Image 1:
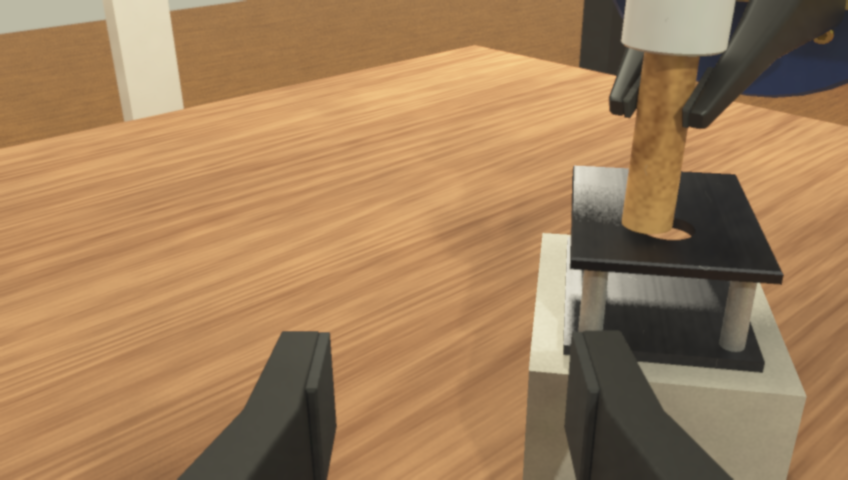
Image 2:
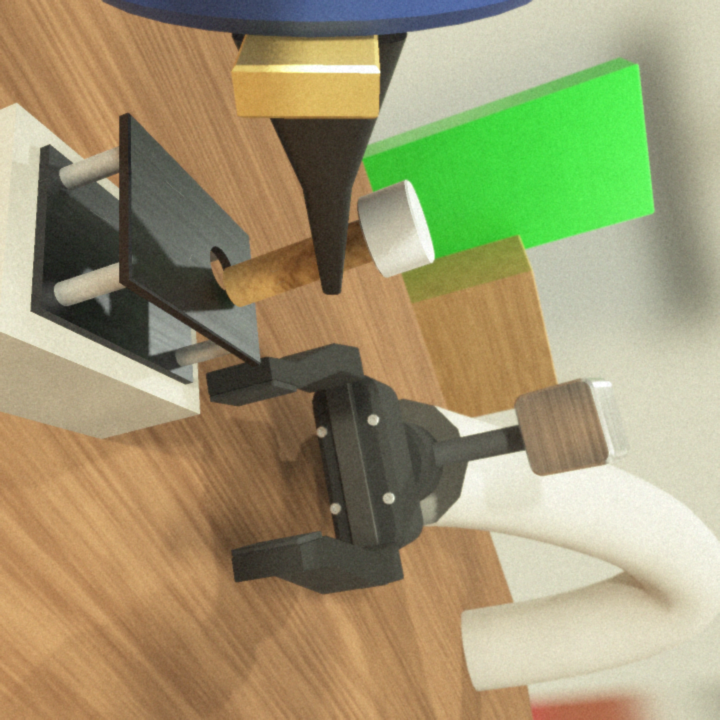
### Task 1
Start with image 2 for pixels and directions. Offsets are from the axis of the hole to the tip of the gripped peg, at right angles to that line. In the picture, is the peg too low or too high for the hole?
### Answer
It's too low in the picture.
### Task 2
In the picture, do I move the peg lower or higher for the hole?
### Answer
Move it higher in the picture.
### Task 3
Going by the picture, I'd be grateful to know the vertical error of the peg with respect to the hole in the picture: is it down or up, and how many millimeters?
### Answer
Down, 5.1 mm
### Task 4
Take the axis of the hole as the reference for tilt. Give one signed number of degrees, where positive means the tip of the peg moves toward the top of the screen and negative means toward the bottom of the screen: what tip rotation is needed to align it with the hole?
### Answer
2
